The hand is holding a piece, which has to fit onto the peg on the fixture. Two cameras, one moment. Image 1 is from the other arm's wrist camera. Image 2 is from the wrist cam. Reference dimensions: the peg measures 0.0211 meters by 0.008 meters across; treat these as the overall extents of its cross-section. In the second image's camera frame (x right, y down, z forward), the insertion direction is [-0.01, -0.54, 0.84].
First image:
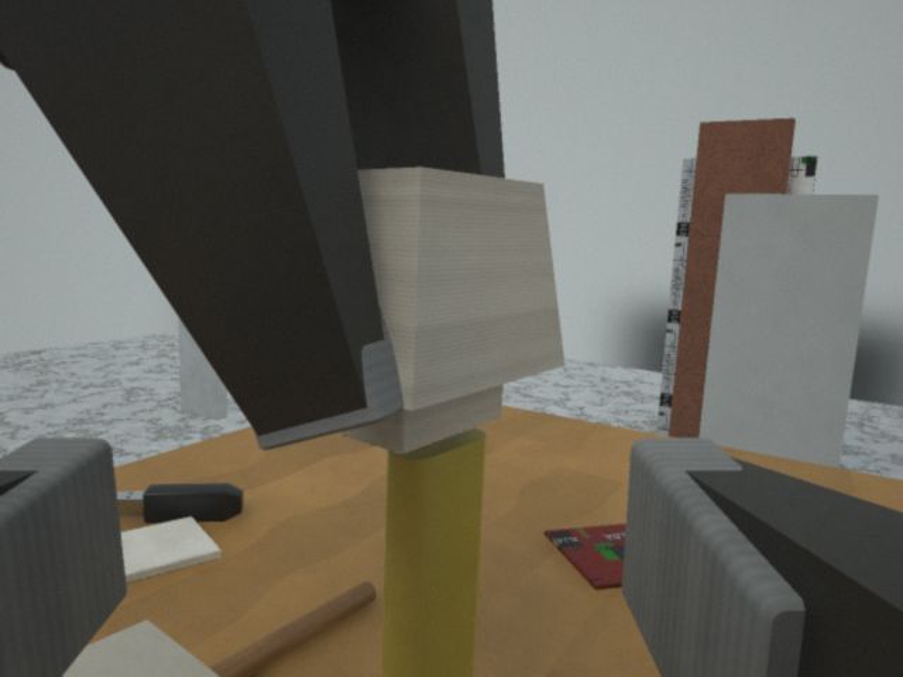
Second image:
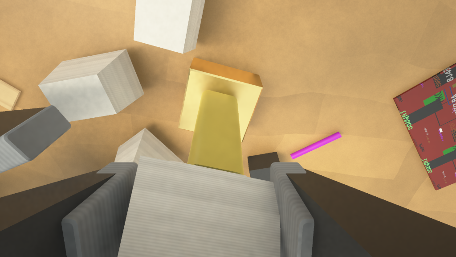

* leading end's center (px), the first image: [425, 426]
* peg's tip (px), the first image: [439, 441]
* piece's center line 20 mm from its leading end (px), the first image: [428, 302]
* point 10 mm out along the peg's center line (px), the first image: [441, 382]
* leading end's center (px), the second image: [205, 181]
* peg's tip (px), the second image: [215, 176]
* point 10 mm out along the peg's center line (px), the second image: [214, 199]
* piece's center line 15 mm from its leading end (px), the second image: [200, 219]
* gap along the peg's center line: 3.3 mm
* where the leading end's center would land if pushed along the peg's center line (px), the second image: [205, 174]
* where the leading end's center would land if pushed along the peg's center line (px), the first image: [425, 446]
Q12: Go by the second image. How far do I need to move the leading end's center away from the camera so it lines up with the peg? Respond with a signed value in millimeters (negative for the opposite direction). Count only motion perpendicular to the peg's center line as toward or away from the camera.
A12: 0.7
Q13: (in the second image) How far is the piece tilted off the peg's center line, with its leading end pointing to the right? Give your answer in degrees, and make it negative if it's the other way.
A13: 0
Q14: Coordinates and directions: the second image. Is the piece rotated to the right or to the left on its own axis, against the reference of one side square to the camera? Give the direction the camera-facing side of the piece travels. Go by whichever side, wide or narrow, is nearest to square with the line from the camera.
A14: right
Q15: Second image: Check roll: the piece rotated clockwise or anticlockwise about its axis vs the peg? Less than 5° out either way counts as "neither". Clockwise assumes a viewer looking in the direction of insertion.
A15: neither
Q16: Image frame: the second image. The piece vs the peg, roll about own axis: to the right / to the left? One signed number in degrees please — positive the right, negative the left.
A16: 0
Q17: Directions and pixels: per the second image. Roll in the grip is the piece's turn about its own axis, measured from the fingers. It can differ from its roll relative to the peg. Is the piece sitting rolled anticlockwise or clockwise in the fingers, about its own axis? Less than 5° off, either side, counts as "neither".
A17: clockwise
